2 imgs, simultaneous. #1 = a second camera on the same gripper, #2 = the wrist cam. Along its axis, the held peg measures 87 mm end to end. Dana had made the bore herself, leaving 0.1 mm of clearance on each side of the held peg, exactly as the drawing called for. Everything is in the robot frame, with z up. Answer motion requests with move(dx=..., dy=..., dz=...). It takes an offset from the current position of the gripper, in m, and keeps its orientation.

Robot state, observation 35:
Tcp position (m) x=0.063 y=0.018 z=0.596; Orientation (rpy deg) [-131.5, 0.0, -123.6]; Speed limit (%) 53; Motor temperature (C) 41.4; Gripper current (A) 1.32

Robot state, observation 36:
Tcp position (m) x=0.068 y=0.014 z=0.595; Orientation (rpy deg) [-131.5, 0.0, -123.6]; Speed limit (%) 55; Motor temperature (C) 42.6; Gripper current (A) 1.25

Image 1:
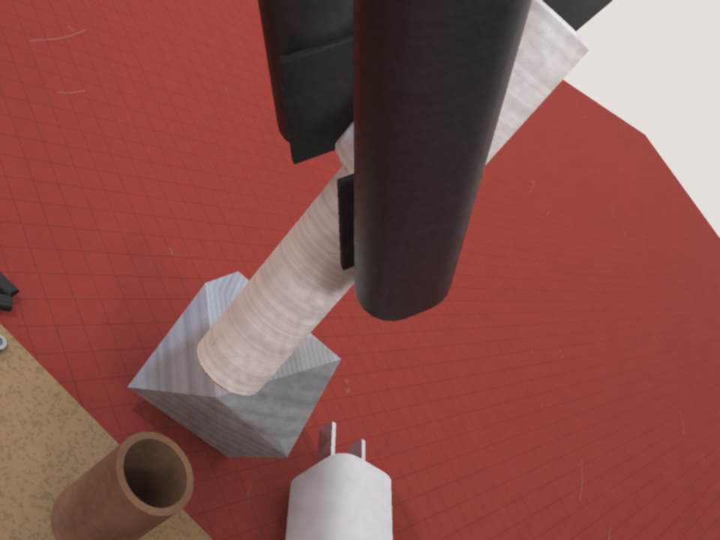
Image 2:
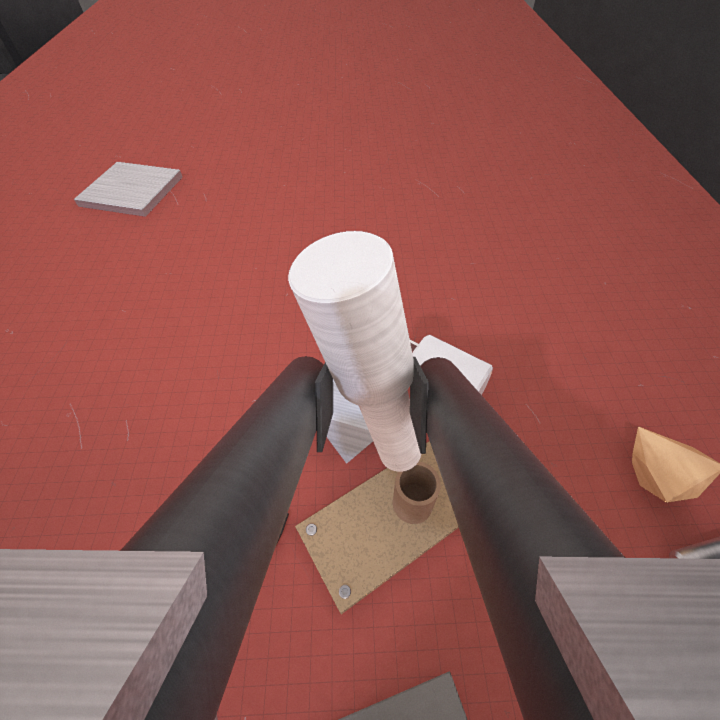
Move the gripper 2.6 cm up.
move(dx=0.000, dy=0.000, dz=0.026)
